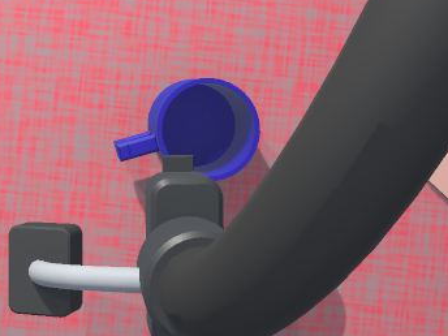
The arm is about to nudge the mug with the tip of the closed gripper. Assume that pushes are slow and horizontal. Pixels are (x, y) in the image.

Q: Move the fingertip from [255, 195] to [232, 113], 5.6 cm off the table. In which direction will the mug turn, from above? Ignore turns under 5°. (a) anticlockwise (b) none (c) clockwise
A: a
